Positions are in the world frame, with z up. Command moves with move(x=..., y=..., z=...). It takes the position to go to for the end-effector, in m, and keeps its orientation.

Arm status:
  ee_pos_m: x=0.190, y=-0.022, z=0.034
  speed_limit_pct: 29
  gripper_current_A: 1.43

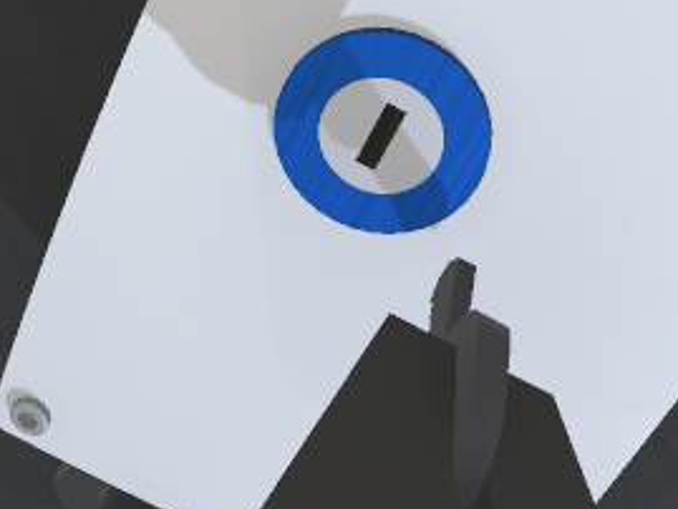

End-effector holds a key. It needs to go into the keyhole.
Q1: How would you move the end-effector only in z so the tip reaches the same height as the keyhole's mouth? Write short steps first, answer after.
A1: Now at x=0.190, y=-0.022, z=0.034
Move by x=0.000, y=0.000, z=-0.003
x: 0.190 + 0.000 = 0.190
y: -0.022 + 0.000 = -0.022
z: 0.034 - 0.003 = 0.031
So: move(x=0.190, y=-0.022, z=0.031)
